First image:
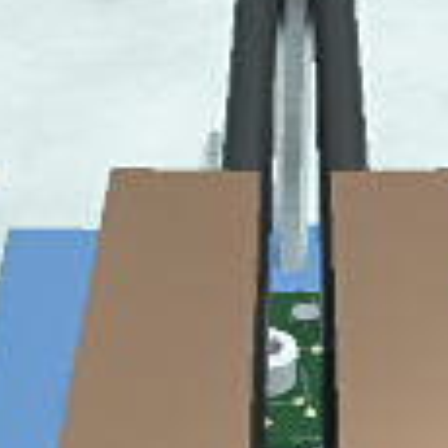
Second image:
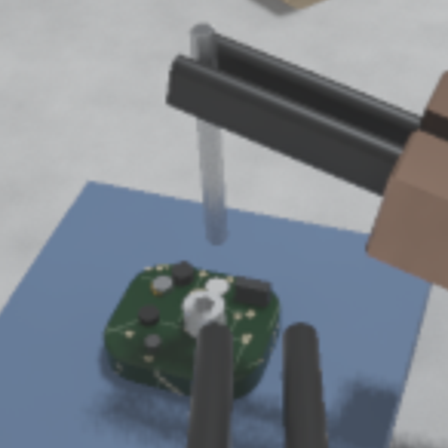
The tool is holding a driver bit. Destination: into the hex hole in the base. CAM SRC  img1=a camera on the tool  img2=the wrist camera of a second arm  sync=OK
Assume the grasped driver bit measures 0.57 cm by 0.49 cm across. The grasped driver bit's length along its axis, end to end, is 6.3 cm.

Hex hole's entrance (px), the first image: (266, 346)
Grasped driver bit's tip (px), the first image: (289, 265)
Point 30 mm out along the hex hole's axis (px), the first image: (268, 217)
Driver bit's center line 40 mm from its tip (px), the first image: (294, 60)
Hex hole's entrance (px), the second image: (203, 304)
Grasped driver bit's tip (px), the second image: (217, 239)
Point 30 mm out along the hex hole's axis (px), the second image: (195, 222)
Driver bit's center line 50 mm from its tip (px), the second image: (205, 76)
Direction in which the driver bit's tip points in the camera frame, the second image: [0.04, 0.81, 0.59]
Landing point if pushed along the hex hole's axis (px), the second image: (221, 299)
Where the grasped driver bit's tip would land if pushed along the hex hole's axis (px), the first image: (287, 359)
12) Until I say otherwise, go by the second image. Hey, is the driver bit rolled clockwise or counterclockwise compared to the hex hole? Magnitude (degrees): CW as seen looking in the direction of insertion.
Can't tell exactly from this view: probably between 20° clockwise and 15° counterclockwise. I'd look again from closer, or from another side.
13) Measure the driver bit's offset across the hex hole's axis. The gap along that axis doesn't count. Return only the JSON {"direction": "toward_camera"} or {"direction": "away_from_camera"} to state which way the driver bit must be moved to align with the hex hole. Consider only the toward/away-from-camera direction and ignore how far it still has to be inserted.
{"direction": "toward_camera"}
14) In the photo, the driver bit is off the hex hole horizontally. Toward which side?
The right side
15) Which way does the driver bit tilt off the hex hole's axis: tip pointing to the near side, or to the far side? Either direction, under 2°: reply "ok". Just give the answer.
ok
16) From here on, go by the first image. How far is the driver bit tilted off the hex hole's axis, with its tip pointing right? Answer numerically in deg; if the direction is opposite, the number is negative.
0
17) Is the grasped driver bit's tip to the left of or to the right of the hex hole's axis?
Right
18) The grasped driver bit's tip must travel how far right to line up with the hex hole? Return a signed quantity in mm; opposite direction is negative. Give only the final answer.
-3.6
